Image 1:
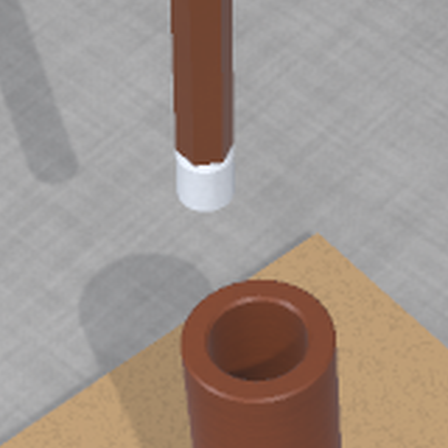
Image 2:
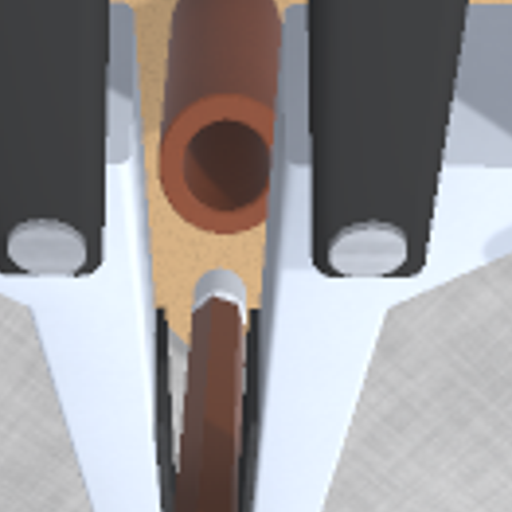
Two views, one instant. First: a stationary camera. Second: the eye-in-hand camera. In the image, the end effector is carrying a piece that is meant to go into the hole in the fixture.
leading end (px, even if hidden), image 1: (205, 195)
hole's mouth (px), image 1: (258, 338)
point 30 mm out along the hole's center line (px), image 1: (245, 192)
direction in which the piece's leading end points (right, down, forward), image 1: [-0.02, 0.65, 0.76]
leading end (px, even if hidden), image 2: (220, 291)
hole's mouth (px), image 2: (226, 168)
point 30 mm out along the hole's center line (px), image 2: (226, 259)
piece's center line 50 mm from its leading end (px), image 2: (208, 492)
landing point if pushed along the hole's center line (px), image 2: (220, 202)
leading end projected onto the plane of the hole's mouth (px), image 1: (219, 333)
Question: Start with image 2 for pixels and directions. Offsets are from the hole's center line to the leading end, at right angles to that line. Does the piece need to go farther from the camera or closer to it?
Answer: Closer to the camera, by 5.2 mm.
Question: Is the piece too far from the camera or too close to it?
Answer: Too far from the camera, by 5.2 mm.
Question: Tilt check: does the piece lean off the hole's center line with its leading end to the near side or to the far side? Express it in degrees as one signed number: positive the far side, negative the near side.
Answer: 3
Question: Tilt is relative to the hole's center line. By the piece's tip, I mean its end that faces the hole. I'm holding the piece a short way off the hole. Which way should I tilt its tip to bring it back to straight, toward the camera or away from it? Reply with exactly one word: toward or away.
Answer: toward
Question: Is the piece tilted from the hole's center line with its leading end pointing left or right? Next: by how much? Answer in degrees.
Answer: right, 1 degree
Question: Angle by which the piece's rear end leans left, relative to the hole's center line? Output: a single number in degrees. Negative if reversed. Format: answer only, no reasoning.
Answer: 1
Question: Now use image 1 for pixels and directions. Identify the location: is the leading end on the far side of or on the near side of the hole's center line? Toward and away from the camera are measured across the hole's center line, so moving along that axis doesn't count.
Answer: far side
